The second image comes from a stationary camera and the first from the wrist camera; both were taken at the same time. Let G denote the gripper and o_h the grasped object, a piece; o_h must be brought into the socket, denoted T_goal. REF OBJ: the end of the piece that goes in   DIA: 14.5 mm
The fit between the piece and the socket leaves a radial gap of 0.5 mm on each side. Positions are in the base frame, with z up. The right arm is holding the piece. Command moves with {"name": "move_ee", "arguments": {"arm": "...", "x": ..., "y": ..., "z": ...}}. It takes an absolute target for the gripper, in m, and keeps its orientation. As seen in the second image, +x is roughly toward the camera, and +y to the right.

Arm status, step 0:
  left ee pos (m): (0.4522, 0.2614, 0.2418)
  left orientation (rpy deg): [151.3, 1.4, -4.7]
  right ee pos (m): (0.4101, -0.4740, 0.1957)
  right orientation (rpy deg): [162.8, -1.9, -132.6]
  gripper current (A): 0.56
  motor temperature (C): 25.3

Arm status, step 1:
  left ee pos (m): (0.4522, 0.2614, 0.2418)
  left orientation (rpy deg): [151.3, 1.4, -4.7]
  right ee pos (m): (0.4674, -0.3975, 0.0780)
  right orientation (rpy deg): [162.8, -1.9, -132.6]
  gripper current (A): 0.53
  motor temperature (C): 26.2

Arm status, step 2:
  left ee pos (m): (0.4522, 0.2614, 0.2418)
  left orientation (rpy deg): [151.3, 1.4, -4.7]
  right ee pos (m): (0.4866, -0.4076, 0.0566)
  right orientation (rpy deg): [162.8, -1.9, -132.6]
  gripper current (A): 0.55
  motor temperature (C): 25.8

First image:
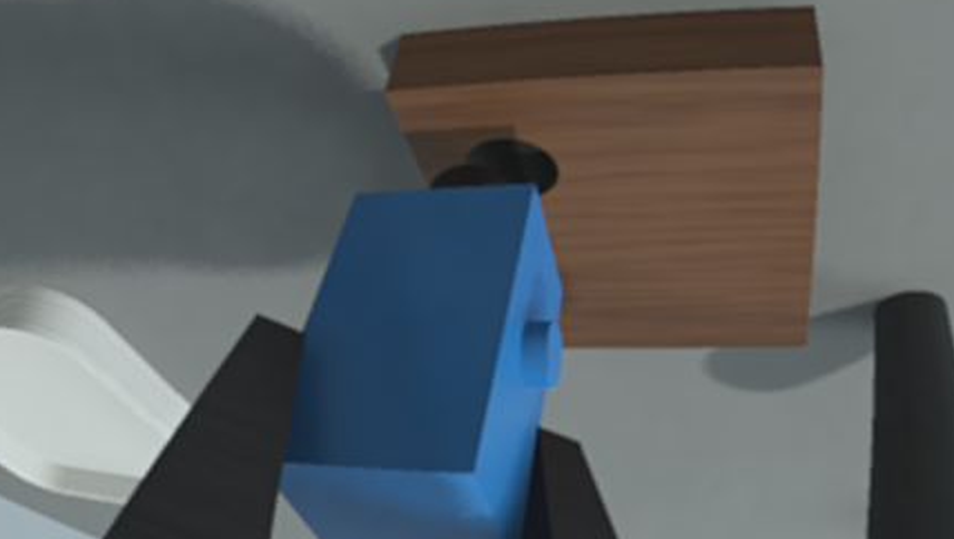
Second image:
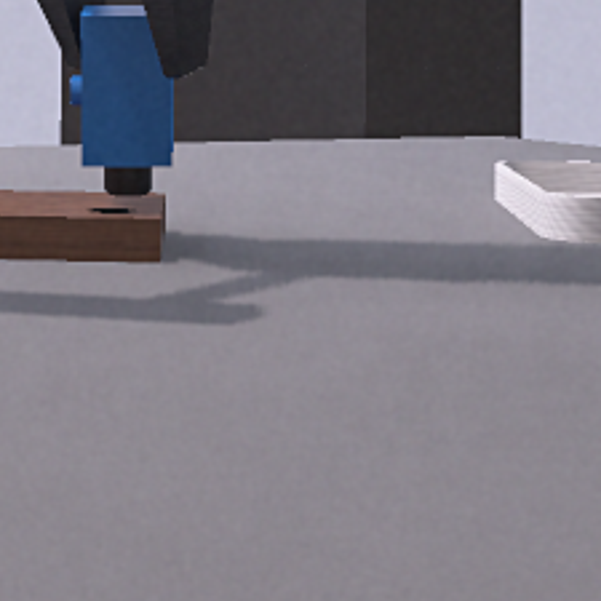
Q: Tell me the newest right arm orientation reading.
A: [162.8, -1.9, -132.6]

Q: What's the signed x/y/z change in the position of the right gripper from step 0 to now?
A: (0.0765, 0.0664, -0.1391)
